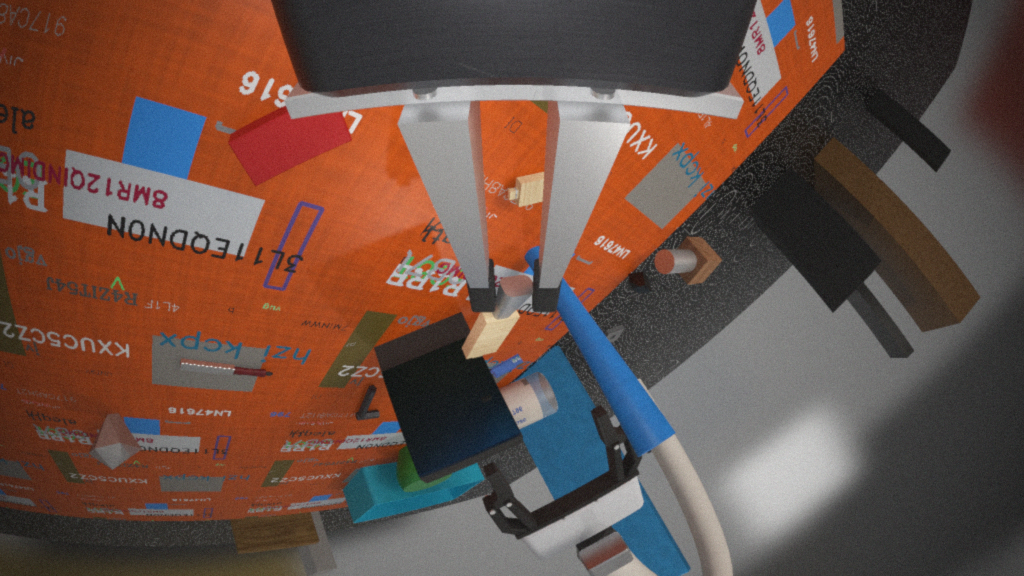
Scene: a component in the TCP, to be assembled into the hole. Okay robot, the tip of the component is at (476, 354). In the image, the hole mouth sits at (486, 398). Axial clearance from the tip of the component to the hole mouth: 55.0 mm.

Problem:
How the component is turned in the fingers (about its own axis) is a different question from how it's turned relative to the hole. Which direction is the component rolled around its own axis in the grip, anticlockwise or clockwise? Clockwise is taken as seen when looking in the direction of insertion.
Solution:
anticlockwise

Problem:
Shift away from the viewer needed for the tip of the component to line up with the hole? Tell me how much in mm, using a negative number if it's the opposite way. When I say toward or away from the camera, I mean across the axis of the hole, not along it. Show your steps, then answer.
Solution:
Leading end at (476, 354), hole at (486, 398)
Gap along the axis ≈ 55.0 mm
Pushed straight in, it lands at (485, 393)
Its miss has a component of 5.3 px away from the viewer
Scale that way ≈ 1.52 px/mm
Offset = 5.3 / 1.52 = 3.5 mm
Answer: -3.5

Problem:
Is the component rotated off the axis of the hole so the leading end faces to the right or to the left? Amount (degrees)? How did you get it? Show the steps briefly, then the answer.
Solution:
Leading end at (476, 354)
50 mm back along its center line: (511, 296)
If it were straight, that would be at (462, 298)
The difference has a component of 48.4 px to the right
At about 2.57 px/mm, that's 48.4 / 2.57 = 18.8 mm
Its tail end leans asin(18.8 / 50) = 22° that way, so its leading end points to the left
Answer: left, 22 deg
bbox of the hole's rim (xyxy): [480, 393, 492, 402]
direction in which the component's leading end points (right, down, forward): [-0.35, 0.58, 0.73]
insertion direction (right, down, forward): [0.02, 0.57, 0.82]
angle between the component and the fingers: 22 deg
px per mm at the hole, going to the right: 1.6
